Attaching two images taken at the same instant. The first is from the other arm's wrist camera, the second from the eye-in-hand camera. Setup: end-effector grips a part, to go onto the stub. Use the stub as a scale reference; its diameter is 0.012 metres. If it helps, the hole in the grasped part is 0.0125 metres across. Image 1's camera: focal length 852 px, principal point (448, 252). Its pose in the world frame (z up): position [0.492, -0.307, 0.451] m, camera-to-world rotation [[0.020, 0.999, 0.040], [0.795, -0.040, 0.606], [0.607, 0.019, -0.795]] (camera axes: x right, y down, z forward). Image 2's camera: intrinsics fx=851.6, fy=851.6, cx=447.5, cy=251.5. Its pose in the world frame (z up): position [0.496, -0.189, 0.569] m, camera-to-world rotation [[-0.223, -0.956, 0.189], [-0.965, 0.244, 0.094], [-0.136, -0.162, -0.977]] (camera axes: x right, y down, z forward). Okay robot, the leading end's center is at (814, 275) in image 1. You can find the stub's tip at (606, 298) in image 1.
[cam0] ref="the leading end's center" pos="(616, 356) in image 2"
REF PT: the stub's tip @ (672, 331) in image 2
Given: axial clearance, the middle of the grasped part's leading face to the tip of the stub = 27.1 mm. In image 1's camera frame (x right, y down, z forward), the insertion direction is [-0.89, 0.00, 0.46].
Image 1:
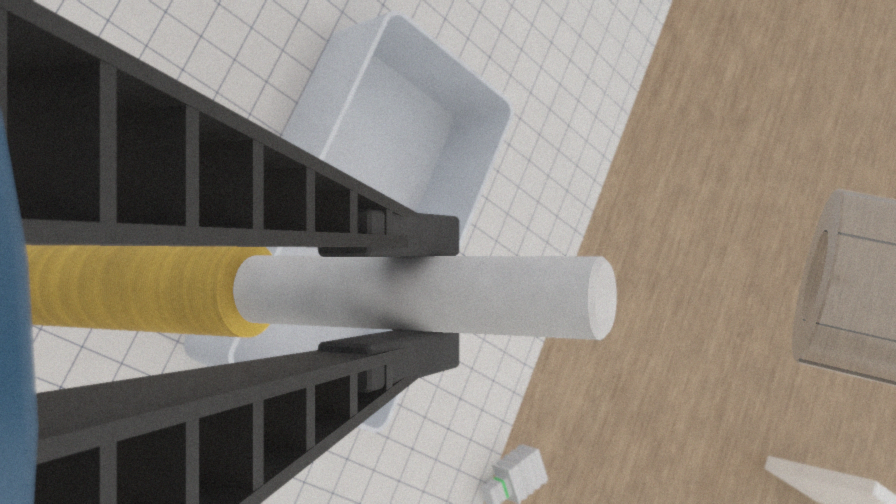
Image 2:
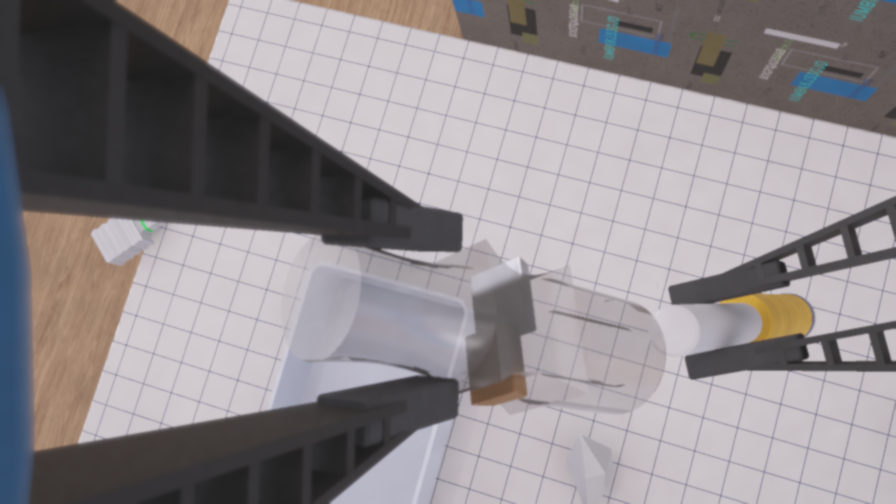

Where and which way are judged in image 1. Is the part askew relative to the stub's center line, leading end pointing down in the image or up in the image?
Up
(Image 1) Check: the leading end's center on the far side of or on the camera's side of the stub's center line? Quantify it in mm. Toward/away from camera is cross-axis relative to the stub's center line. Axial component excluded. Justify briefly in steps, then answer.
Image 1: leading end at (814, 275), stub at (606, 298)
Image 2: leading end at (616, 356), stub at (672, 331)
Let g be the gap along the axis, d the offset away from image 1's camera, and s the offset downward in image 1
s ≈ -3.6 mm
In image 1 it looks 27.1 mm out along the axis: 0.96 g + 0.29 d = 27.1
In image 2 it looks 11.8 mm out along the axis: 0.31 g + 0.95 d + 0.04 s = 11.8
Solving: g = 27.1 mm, d = 3.7 mm
Answer: 3.7 mm to the far side
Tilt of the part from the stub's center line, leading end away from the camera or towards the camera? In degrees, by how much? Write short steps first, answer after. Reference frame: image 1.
If it were straight, the part would be seen about 86° from end-on
It's seen about 98° from end-on
Its tail end leans 98 - 86 = 12° away from the camera, so its leading end points towards the camera
Answer: 12 deg towards
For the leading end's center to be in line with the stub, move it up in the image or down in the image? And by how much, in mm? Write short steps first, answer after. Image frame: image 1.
Leading end at (814, 275), stub at (606, 298)
Gap along the axis ≈ 27.1 mm
Pushed straight on, it lands at (614, 273)
Its miss has a component of 25.2 px up in the image
Scale that way ≈ 6.9 px/mm
Offset = 25.2 / 6.9 = 3.7 mm
Answer: 3.7 mm down
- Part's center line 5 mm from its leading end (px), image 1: (854, 284)
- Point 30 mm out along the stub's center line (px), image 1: (836, 304)
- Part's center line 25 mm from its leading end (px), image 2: (537, 340)
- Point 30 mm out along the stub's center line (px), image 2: (625, 336)
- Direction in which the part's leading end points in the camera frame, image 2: [0.72, 0.20, 0.67]
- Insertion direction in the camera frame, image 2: [0.54, 0.04, 0.84]
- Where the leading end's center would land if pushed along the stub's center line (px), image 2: (659, 349)
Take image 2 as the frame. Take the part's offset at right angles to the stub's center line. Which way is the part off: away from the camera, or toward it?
away
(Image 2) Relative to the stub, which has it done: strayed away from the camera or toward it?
away
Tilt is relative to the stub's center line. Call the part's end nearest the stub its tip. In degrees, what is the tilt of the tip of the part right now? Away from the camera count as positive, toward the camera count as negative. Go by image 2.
-13°
